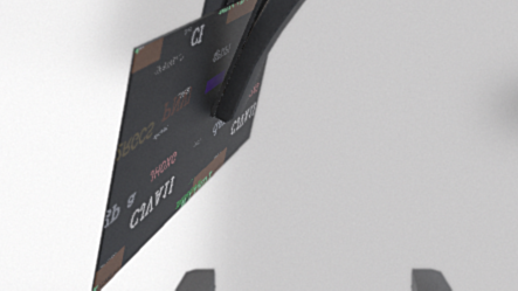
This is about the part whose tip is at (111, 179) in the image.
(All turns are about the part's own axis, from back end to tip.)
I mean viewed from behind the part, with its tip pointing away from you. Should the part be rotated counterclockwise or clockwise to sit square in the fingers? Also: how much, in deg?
10 degrees counterclockwise

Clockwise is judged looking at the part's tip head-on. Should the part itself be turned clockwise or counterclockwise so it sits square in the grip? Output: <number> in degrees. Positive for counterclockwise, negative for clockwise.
-10
